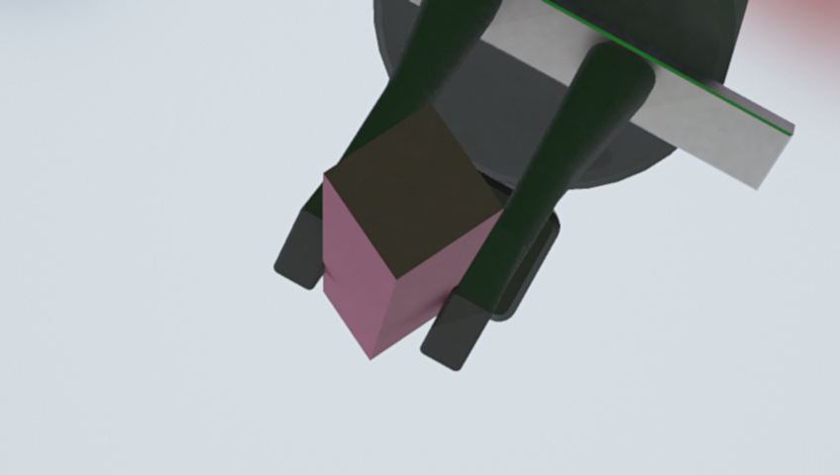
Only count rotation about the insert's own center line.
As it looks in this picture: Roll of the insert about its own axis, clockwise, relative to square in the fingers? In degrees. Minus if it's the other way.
26.9
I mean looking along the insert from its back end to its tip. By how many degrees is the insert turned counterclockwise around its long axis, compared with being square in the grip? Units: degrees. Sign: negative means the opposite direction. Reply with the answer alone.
26.9
